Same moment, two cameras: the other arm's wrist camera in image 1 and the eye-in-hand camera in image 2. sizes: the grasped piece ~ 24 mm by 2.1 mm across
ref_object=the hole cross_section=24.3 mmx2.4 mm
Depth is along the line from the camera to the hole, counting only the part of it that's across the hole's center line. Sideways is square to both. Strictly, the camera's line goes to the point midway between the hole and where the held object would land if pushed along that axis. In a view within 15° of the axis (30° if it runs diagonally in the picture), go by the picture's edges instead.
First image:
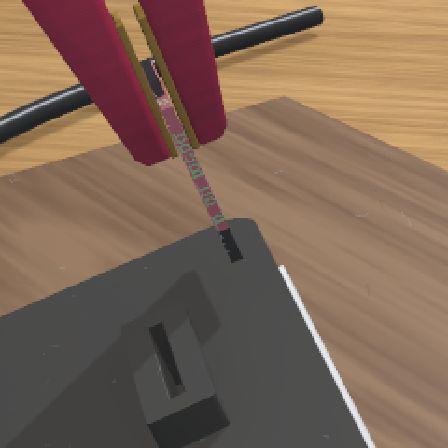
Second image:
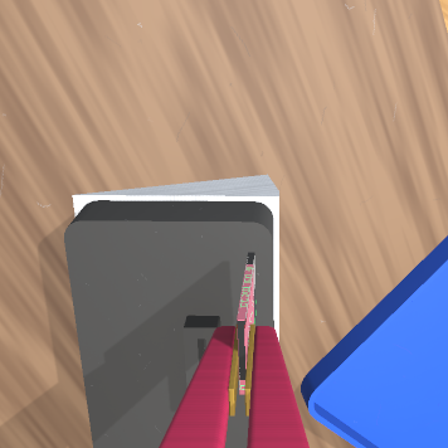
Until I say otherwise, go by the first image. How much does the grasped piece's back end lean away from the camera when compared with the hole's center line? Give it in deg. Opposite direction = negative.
-1

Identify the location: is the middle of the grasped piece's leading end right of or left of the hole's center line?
Right

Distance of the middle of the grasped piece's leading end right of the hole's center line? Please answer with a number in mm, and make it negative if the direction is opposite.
17.9

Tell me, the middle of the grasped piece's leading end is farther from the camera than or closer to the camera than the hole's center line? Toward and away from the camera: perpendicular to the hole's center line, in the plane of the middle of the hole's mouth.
Farther

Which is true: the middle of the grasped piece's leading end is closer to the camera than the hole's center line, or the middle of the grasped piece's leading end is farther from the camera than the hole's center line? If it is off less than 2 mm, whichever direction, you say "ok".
Farther

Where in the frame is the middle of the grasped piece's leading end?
(224, 232)

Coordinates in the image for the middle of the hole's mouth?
(165, 358)

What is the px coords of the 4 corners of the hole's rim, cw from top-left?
(147, 327), (161, 321), (184, 391), (169, 398)

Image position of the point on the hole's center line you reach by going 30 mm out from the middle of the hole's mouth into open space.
(90, 204)

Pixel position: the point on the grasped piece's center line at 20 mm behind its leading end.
(181, 140)

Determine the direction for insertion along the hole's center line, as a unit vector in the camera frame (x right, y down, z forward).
[0.26, 0.83, 0.49]

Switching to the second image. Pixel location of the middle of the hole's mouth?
(202, 370)

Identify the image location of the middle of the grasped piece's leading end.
(252, 285)

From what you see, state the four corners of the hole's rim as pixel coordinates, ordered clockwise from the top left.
(197, 339), (204, 339), (207, 399), (200, 399)

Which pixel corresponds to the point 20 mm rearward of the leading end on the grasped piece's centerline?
(246, 328)

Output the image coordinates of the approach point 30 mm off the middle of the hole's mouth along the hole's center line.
(187, 445)

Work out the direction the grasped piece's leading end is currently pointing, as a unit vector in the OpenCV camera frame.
[0.04, -0.35, 0.94]

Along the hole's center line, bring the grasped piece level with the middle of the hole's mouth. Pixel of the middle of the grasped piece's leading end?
(252, 284)

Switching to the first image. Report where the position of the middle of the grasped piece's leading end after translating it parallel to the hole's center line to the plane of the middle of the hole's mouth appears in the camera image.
(225, 234)

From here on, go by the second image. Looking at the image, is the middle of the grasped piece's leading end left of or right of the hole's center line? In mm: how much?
11.2 mm right

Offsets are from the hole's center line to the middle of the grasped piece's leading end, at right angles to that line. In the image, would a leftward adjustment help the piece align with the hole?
Yes
